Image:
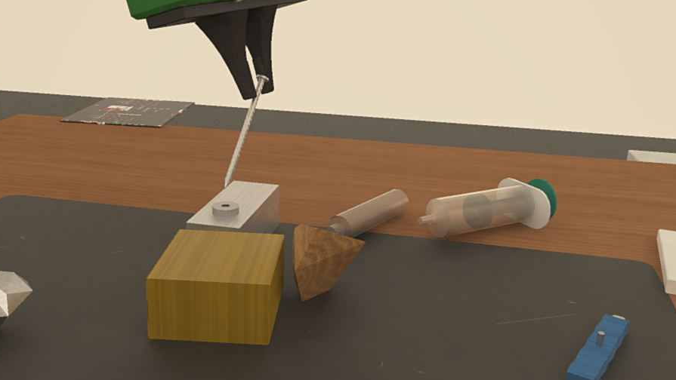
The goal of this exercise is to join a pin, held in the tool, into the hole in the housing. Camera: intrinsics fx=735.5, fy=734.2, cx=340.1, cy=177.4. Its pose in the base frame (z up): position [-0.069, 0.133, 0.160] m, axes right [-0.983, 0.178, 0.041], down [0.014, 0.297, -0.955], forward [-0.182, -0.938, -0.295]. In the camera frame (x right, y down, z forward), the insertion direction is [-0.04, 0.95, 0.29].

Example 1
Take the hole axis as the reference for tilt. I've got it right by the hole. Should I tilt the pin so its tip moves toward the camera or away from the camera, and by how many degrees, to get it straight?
Tip away from the camera, 29°

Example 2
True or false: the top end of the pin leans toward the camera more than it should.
False

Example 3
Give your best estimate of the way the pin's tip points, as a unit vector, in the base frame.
[0.33, 0.46, -0.83]

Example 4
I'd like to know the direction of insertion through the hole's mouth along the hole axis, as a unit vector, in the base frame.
[0.00, 0.00, -1.00]

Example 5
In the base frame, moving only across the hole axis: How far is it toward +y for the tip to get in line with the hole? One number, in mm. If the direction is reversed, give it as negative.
+5.3

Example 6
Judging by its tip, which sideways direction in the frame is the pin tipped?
Left

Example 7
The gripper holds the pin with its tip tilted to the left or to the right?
The tip is tilted to the left.

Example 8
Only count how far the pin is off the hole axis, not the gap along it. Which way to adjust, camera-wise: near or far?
Near.

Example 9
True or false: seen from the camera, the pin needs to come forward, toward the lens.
True
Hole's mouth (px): (225, 205)
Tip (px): (224, 189)
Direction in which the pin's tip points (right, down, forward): [-0.28, 0.93, -0.24]

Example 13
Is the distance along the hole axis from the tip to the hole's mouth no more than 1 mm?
No
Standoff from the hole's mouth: 7.5 mm
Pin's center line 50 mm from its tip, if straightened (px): (224, 96)
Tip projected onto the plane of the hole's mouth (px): (224, 202)
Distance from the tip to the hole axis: 5.3 mm
